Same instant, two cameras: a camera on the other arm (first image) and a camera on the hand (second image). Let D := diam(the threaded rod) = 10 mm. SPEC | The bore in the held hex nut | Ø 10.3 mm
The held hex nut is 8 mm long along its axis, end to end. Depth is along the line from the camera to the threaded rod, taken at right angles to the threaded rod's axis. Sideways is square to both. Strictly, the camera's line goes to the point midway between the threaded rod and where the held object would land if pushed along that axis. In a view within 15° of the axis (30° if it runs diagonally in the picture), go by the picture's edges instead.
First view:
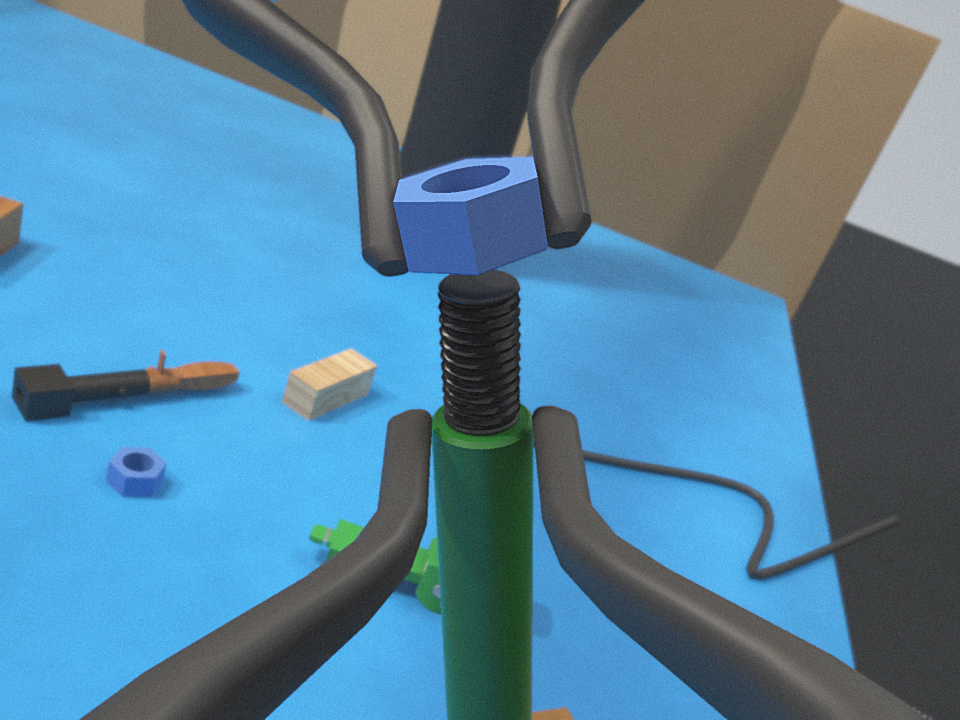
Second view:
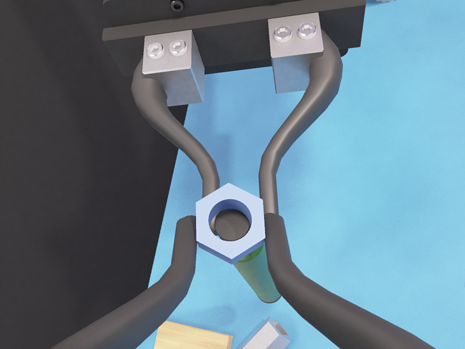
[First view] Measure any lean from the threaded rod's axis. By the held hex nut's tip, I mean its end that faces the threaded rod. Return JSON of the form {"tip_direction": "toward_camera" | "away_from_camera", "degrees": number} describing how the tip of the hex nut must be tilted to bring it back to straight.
{"tip_direction": "away_from_camera", "degrees": 3}
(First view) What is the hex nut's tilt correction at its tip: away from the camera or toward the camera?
The tip needs 3° away from the camera.
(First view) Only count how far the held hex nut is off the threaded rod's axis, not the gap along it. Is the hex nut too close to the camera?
No.
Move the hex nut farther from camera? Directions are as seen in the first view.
No
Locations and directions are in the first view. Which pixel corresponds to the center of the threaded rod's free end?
(478, 283)
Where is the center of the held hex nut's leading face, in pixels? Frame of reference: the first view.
(478, 248)
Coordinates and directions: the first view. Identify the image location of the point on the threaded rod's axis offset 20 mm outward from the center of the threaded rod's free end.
(474, 111)
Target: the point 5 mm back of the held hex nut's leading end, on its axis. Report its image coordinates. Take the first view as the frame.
(470, 208)
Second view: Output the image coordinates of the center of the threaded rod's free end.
(232, 223)
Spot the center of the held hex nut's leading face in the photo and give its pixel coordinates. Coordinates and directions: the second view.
(230, 228)
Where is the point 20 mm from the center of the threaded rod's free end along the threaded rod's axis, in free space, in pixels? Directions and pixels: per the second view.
(218, 198)
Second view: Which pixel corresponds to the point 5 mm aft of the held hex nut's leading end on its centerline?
(230, 223)
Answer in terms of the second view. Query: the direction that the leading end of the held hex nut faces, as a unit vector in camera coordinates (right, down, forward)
[0.00, 0.33, 0.94]
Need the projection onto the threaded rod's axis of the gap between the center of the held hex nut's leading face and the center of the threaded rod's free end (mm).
3.4 mm
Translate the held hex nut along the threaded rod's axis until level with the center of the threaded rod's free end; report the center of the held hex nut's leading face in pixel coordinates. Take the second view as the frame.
(232, 231)
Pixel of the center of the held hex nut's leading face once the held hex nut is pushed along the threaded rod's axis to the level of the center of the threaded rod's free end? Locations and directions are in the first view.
(478, 275)
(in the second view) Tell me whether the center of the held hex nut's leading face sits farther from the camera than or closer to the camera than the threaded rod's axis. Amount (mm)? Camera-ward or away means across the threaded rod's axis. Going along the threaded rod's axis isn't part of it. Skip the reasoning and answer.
closer, 2.0 mm
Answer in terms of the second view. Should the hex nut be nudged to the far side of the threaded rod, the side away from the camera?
Yes
